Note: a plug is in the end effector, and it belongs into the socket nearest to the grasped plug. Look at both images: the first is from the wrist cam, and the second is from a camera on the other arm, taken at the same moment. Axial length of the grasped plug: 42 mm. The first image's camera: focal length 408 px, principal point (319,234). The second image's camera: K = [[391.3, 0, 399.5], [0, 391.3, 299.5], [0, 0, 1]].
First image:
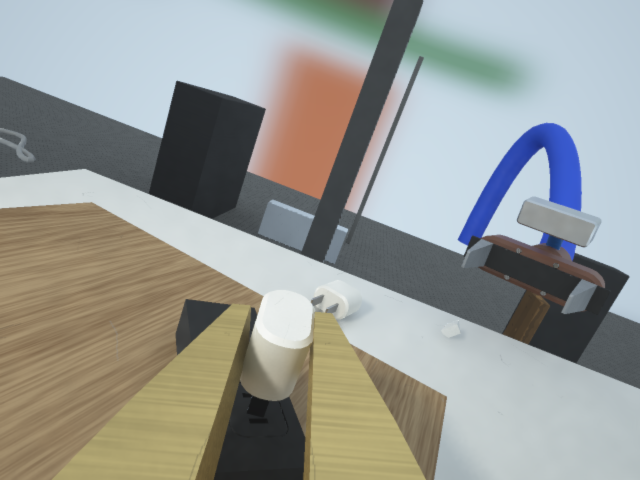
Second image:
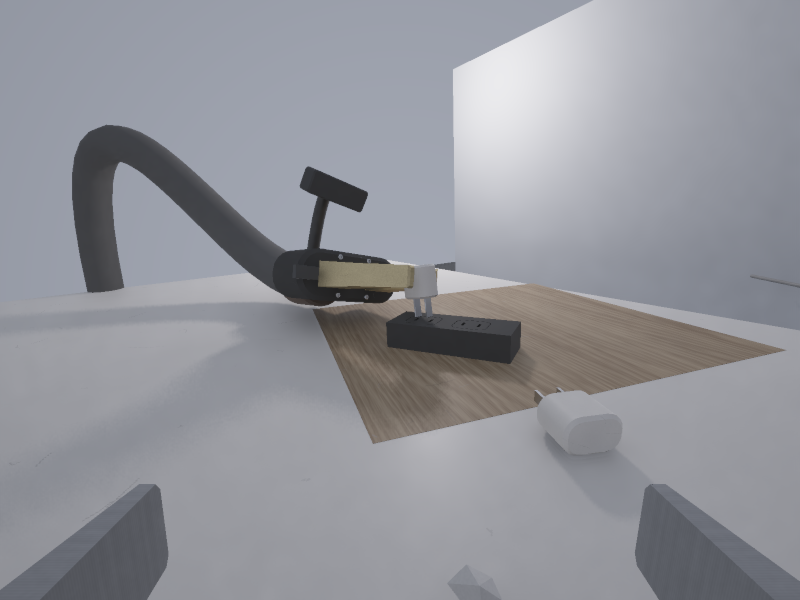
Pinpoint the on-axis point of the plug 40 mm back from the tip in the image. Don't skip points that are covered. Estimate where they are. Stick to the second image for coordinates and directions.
(418,268)

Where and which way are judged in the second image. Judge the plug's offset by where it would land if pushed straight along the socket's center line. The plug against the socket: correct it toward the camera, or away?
away

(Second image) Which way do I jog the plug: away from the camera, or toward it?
away

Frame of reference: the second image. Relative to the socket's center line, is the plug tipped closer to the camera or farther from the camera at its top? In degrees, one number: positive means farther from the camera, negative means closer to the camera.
+8

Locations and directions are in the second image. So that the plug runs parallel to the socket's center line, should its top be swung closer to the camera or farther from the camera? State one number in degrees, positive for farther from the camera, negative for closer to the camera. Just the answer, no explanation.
-8

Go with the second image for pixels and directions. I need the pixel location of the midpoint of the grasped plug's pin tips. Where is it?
(424,316)

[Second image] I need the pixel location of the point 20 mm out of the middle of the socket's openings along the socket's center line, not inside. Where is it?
(423,296)

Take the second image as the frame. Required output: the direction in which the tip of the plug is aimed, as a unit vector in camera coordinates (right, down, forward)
[0.12, 0.99, 0.09]

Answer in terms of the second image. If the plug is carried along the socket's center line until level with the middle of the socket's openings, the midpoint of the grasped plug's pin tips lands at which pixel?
(424,320)

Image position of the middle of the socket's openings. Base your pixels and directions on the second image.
(423,320)

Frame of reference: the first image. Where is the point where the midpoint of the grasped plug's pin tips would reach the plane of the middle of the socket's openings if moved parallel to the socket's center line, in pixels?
(255,406)

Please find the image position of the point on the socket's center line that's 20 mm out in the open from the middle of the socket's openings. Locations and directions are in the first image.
(271,364)

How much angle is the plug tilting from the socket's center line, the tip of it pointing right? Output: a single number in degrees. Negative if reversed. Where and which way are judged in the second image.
+5

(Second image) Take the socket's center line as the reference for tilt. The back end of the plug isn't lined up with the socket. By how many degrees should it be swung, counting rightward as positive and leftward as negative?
+5°

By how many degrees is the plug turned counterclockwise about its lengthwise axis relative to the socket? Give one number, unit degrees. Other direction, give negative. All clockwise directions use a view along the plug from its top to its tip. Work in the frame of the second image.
-21

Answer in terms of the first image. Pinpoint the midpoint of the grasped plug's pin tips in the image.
(258,400)

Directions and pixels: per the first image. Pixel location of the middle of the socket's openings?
(254,407)

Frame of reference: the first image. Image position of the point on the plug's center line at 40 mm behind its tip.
(286,318)
